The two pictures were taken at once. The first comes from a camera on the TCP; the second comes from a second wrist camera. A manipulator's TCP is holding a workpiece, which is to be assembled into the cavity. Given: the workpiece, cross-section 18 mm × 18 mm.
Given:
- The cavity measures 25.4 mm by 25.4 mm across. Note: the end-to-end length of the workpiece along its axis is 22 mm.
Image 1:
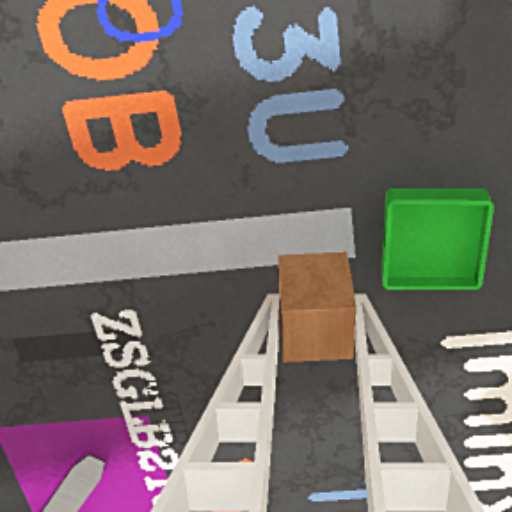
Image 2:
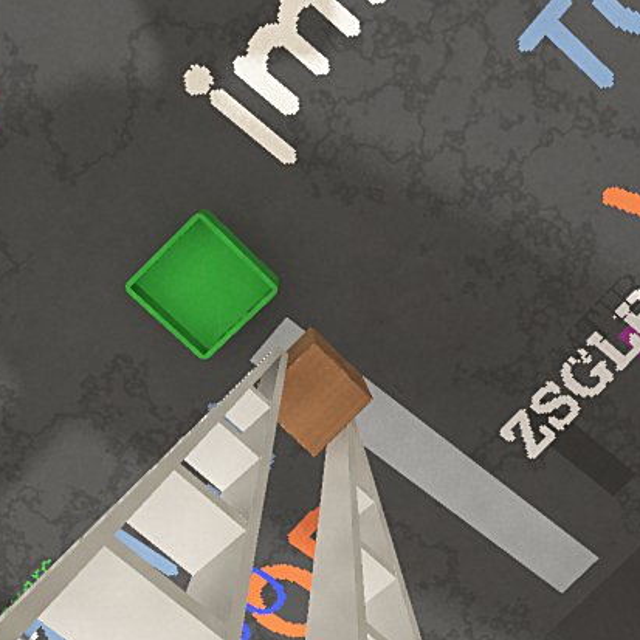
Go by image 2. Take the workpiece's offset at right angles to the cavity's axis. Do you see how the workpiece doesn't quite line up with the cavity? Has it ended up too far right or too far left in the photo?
It's ended up too far right.

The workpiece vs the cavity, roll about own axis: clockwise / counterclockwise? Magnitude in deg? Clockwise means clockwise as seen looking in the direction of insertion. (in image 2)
0 deg

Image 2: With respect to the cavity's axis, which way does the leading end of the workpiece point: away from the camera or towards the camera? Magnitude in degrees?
away, 10 deg
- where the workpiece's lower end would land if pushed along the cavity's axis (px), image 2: (311, 364)
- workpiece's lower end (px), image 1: (312, 278)
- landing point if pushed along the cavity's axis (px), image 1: (312, 263)

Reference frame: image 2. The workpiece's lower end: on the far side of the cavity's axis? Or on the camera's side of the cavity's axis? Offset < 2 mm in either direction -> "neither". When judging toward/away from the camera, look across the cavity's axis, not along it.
far side

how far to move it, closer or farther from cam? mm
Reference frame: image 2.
closer, 10.7 mm

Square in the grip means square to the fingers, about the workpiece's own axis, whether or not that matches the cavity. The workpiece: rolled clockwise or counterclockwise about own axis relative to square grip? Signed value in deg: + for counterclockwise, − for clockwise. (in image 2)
0
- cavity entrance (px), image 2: (201, 288)
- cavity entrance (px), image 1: (436, 246)
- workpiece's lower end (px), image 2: (311, 376)
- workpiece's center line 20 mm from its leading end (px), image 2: (314, 398)
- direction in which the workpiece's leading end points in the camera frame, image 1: [-0.07, -0.67, 0.74]
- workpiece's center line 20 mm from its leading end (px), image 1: (318, 331)
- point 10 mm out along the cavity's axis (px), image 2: (193, 299)
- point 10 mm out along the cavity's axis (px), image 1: (441, 265)

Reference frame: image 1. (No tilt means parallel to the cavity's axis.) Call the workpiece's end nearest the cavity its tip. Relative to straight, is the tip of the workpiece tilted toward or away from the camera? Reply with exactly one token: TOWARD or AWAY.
TOWARD
